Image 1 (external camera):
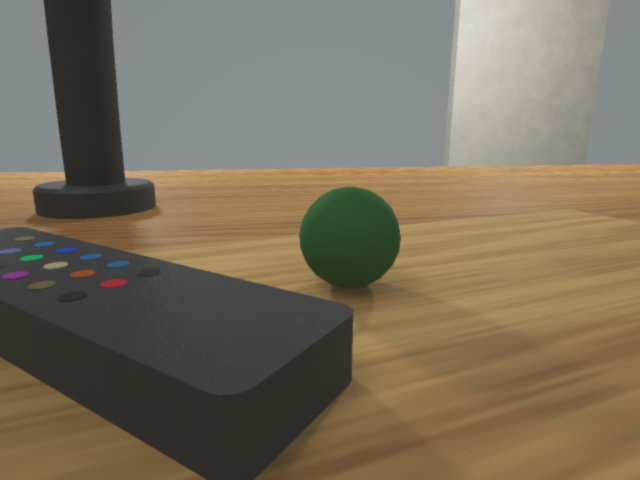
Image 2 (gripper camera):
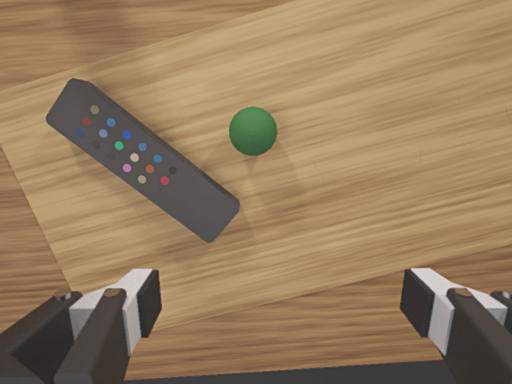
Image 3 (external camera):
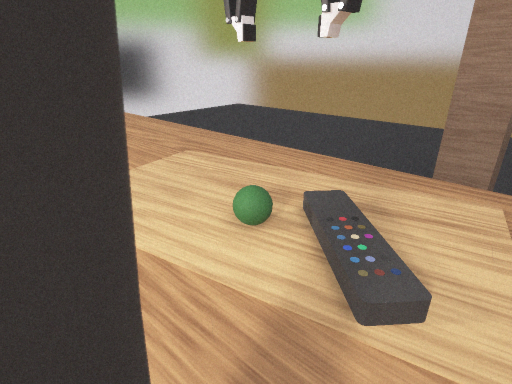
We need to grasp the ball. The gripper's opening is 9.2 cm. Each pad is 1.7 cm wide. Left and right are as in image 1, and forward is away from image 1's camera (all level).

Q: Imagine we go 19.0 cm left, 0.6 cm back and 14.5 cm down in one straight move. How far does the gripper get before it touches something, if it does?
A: All the way
